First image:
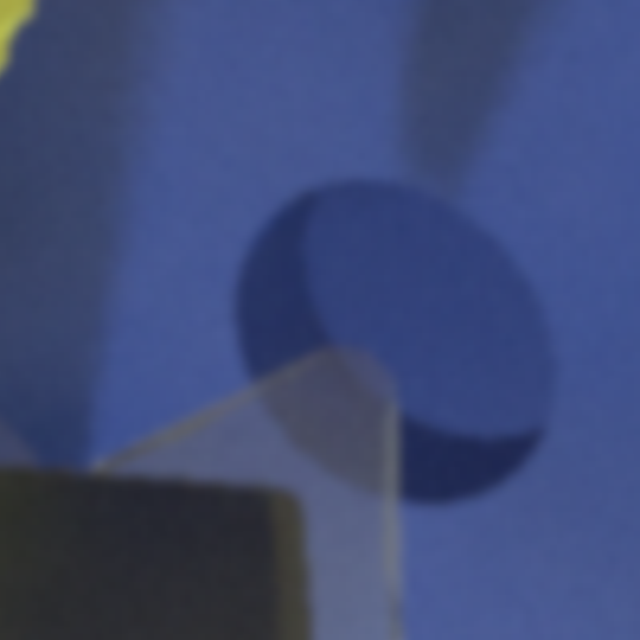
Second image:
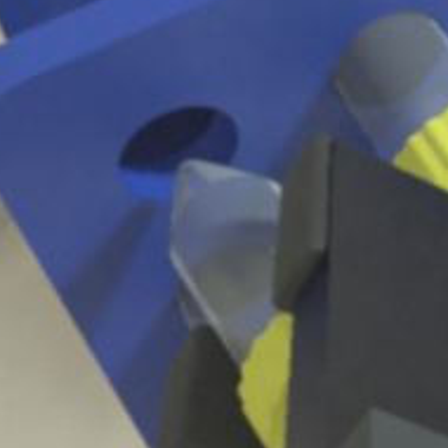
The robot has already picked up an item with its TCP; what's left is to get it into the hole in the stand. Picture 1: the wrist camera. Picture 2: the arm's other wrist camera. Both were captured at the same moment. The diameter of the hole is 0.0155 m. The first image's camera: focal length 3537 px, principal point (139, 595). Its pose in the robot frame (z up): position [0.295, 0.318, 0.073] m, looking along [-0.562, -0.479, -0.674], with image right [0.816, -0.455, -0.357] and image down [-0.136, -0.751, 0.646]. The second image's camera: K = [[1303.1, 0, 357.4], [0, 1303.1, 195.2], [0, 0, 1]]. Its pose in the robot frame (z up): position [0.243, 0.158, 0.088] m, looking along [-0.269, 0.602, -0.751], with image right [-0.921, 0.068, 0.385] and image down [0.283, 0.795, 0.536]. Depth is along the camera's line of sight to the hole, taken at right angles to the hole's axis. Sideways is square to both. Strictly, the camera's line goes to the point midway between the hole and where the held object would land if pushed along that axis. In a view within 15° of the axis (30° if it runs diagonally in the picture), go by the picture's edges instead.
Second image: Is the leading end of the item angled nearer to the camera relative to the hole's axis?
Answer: No
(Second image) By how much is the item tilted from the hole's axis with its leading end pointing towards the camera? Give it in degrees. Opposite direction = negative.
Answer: -13
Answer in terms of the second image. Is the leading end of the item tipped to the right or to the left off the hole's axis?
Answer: Left
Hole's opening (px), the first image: (391, 345)
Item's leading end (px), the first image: (354, 379)
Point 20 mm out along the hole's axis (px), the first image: (172, 554)
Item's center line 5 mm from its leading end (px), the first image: (310, 453)
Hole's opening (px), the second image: (179, 154)
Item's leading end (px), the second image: (190, 173)
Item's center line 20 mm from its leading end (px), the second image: (255, 264)
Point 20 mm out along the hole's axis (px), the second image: (241, 274)
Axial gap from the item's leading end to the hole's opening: 3.4 mm
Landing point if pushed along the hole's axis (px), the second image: (180, 153)
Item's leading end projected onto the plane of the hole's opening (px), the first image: (389, 346)
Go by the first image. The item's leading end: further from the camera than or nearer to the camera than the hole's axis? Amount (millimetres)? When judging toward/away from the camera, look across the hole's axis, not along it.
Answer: Further, 0.1 mm
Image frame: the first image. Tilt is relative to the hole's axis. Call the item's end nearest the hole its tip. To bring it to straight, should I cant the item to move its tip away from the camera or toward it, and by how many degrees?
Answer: Tip away from the camera, 8°
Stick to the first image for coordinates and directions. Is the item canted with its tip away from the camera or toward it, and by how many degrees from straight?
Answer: Tip toward the camera, 8°
